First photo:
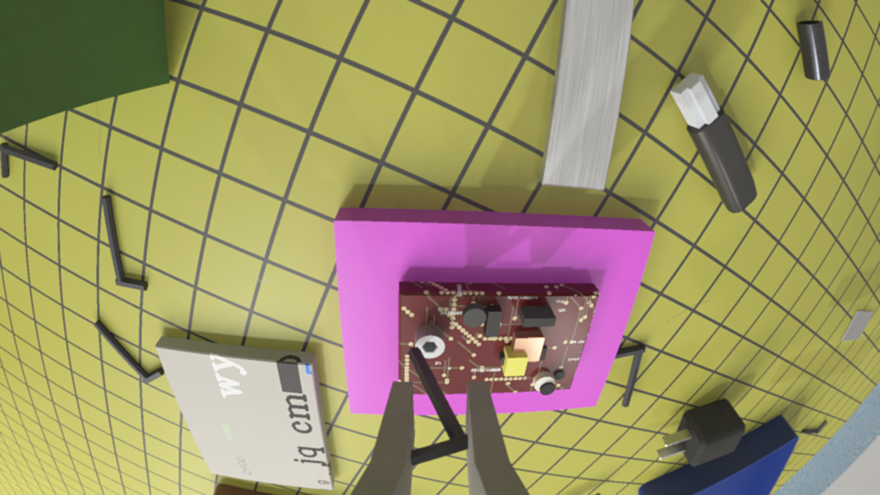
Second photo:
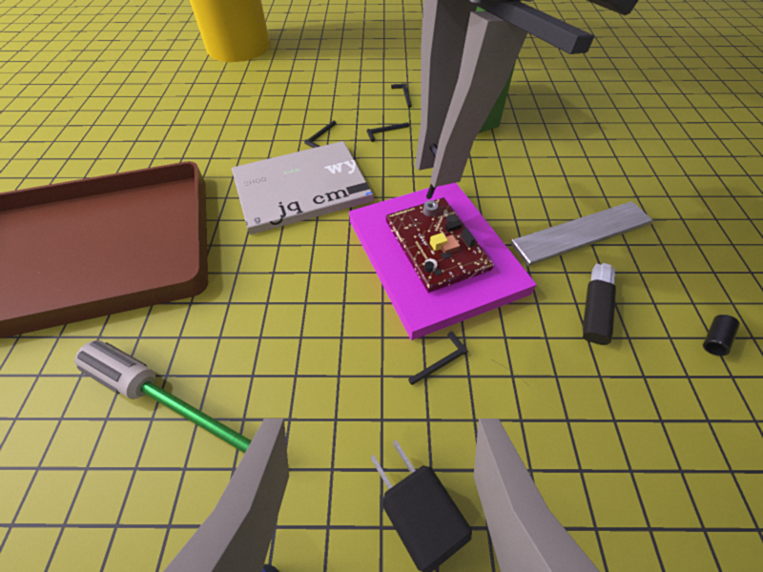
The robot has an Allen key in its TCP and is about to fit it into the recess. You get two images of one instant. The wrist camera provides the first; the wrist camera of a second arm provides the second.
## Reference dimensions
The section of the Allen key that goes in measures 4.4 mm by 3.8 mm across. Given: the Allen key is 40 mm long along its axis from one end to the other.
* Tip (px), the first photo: (414, 351)
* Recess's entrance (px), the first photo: (429, 347)
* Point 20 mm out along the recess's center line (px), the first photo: (432, 392)
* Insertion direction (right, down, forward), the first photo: [-0.06, -0.45, 0.89]
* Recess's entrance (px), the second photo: (431, 205)
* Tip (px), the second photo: (428, 197)
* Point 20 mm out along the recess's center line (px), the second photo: (433, 182)
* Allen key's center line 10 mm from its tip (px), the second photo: (432, 189)
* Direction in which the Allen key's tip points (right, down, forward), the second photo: [-0.10, 0.33, 0.94]
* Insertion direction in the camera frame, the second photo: [0.01, 0.58, 0.82]
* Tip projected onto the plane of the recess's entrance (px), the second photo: (428, 200)
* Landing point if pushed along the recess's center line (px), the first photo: (413, 345)
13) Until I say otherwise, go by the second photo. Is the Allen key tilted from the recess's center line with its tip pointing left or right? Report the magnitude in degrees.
9° left
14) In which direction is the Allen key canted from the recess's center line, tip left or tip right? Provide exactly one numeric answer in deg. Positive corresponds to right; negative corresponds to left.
-9
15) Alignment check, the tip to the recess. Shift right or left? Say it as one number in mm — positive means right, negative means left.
2
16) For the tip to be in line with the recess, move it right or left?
Right
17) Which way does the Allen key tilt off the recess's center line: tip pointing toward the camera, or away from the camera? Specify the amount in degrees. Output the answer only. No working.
15° away
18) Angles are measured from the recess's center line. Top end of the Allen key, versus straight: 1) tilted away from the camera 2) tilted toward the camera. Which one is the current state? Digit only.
2
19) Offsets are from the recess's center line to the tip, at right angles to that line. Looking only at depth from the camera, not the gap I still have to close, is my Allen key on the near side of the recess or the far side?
It's on the far side.
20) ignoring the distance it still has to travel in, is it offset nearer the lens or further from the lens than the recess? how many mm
further from the lens, 5 mm
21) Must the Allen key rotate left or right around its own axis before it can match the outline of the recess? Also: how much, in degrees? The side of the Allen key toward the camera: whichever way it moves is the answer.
3° left
